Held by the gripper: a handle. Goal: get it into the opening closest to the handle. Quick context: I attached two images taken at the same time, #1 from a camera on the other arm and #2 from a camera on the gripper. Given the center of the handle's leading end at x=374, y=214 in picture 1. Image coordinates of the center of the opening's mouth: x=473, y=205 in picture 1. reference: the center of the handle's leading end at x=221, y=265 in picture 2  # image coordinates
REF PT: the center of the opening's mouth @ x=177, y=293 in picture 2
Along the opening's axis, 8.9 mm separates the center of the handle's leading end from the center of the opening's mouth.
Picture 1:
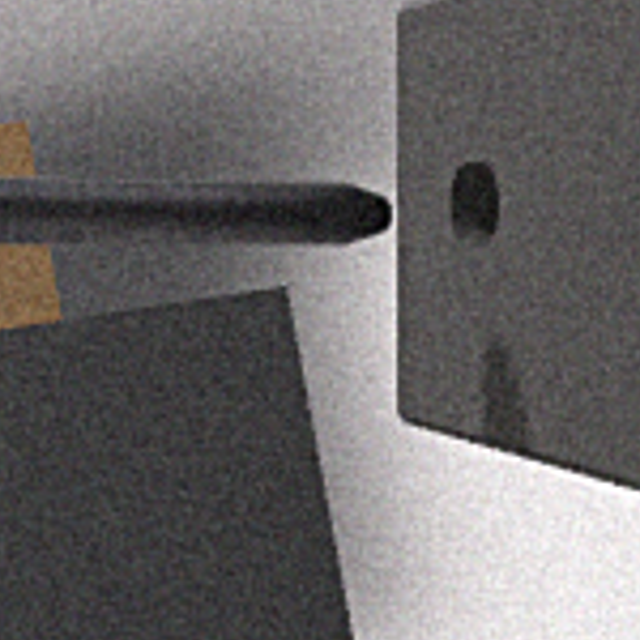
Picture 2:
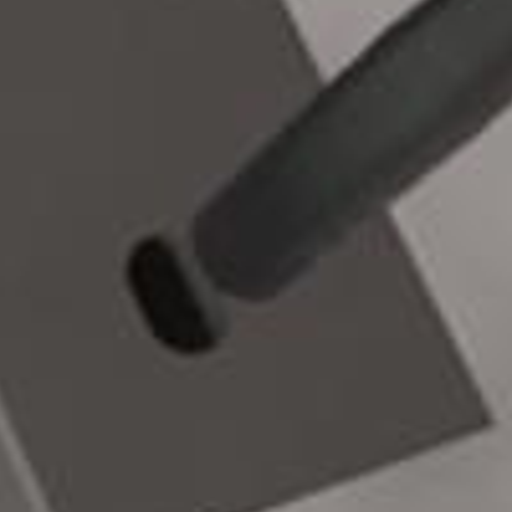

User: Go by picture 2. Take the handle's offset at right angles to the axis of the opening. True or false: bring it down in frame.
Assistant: True
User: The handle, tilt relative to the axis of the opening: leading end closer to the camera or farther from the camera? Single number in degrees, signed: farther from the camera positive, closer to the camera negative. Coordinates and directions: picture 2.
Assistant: 6
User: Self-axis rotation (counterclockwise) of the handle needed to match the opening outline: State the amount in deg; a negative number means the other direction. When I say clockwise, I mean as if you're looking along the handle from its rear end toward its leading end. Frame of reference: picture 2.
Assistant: -2
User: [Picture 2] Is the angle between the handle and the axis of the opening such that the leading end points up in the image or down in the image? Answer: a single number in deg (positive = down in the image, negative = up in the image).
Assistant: 15
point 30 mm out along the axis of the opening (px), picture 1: x=110, y=205
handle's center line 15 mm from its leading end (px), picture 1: x=210, y=213
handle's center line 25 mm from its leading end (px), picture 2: x=324, y=175
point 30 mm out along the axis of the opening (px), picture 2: x=353, y=295
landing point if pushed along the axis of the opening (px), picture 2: x=174, y=266
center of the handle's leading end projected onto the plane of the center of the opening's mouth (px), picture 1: x=483, y=214
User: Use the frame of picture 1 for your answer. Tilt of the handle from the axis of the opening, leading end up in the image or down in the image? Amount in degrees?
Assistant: 0°
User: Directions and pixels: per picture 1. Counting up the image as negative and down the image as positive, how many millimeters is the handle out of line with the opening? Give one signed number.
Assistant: +0.8 mm
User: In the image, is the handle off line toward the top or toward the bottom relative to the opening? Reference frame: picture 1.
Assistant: Toward the bottom
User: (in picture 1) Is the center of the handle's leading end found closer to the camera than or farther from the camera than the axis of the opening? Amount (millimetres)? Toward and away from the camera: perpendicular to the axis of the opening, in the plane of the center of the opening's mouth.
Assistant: 2.2 mm closer
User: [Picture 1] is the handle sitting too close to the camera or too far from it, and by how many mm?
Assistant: too close to the camera, 2.2 mm
